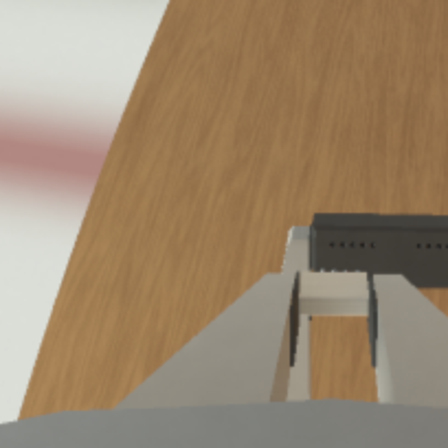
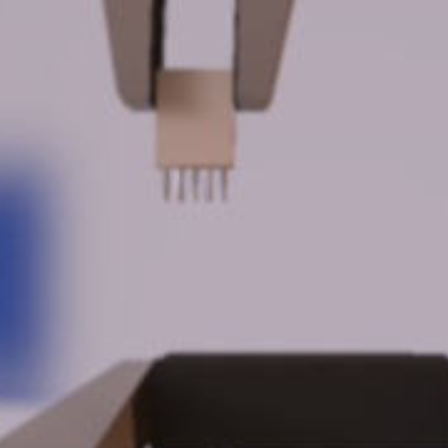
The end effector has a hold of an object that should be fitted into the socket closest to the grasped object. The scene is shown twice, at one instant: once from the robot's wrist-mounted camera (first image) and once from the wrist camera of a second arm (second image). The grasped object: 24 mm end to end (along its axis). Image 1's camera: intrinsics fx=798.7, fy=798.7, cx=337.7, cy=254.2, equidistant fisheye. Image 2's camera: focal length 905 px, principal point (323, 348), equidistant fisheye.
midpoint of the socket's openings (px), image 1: (352, 245)
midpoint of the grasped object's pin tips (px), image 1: (334, 271)
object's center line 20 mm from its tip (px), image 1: (333, 300)
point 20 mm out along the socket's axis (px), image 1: (353, 267)
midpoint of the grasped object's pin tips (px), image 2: (194, 201)
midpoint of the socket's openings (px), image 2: (218, 354)
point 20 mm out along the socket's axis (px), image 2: (217, 240)
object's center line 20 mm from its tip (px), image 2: (196, 90)
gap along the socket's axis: 26.9 mm
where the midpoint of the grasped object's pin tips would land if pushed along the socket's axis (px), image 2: (194, 354)
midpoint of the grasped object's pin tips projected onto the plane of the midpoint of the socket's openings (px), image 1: (335, 241)
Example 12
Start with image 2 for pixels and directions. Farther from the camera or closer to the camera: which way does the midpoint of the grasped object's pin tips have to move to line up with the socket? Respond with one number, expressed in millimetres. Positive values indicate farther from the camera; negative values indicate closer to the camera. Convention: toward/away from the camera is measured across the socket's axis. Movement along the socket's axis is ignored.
-1.4
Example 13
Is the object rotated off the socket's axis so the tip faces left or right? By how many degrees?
left, 1°
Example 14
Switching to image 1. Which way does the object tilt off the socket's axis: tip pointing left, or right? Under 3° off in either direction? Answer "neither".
neither
